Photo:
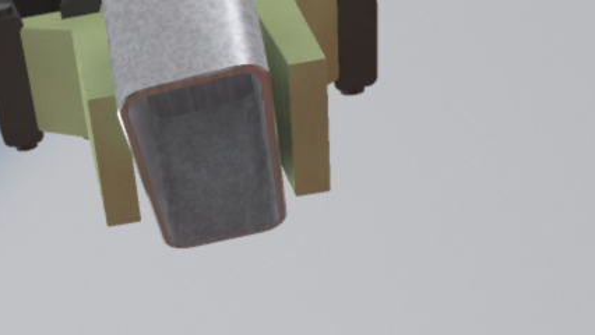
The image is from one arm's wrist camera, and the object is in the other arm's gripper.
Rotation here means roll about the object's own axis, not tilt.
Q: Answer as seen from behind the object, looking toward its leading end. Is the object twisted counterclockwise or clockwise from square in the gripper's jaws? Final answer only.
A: Clockwise
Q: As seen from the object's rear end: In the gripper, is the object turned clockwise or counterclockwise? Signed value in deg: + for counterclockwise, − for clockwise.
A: -7
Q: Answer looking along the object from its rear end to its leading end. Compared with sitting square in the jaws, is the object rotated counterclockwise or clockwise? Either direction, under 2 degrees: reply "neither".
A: Clockwise
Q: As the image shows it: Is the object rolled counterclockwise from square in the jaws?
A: Yes
